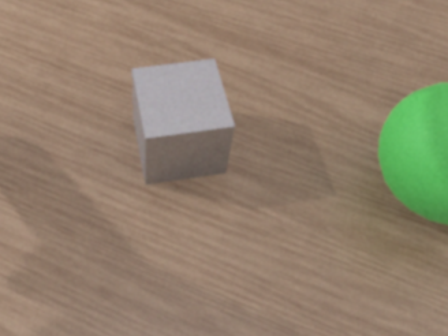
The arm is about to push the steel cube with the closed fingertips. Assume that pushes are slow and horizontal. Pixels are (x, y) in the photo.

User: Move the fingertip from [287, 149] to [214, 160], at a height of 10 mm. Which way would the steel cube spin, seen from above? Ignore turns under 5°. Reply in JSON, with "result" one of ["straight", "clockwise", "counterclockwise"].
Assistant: {"result": "clockwise"}
